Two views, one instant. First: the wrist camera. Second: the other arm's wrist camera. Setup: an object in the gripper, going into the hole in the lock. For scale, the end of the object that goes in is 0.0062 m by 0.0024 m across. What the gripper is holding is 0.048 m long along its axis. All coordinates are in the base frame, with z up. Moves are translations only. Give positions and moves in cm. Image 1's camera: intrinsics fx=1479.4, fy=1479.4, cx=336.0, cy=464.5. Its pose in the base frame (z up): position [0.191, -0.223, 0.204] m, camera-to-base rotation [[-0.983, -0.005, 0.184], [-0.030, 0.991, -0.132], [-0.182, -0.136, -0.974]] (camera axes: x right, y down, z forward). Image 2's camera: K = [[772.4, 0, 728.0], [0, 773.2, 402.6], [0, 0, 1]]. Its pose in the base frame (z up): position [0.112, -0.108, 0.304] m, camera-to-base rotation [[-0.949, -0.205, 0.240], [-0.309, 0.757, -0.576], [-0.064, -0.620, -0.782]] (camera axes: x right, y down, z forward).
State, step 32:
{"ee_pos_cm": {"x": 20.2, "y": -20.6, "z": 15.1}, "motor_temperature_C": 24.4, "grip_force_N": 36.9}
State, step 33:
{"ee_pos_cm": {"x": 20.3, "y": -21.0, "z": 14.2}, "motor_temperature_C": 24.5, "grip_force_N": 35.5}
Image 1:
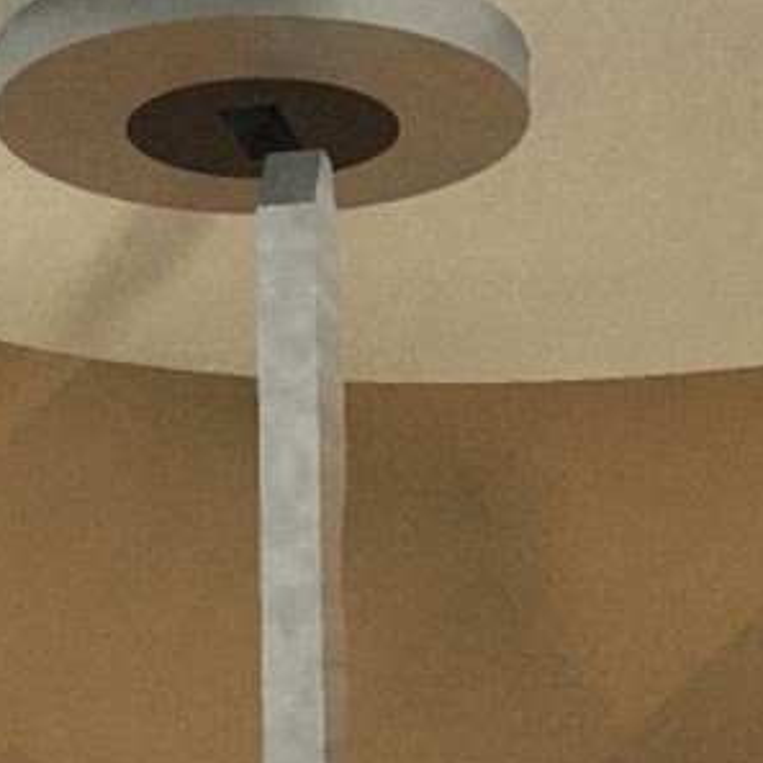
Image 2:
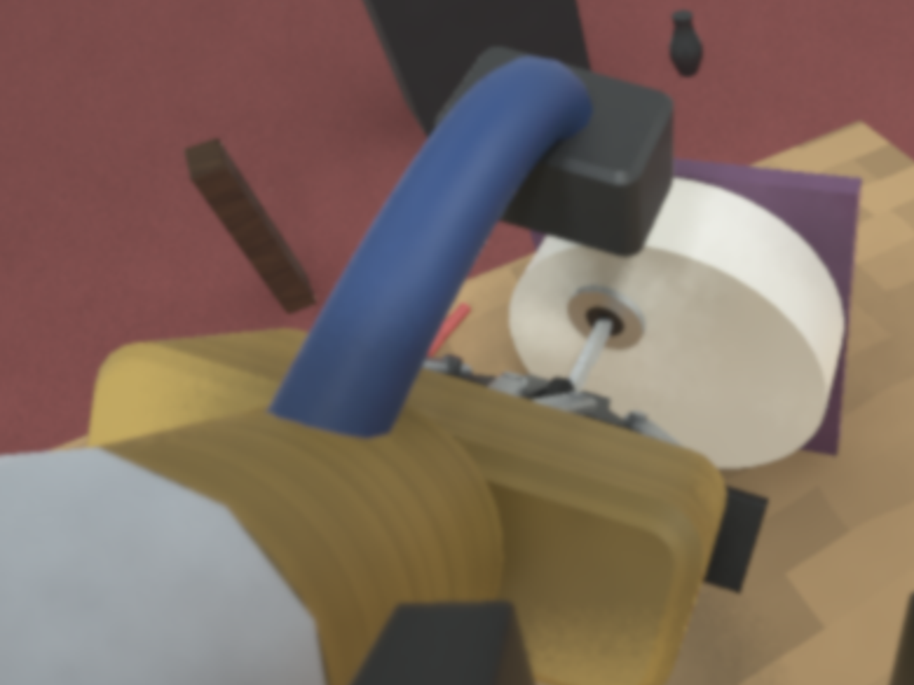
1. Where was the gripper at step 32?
{"x": 20.2, "y": -20.6, "z": 15.1}

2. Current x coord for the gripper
20.3 cm

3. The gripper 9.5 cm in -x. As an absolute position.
{"x": 10.8, "y": -21.0, "z": 14.2}

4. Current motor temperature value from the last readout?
24.5 C
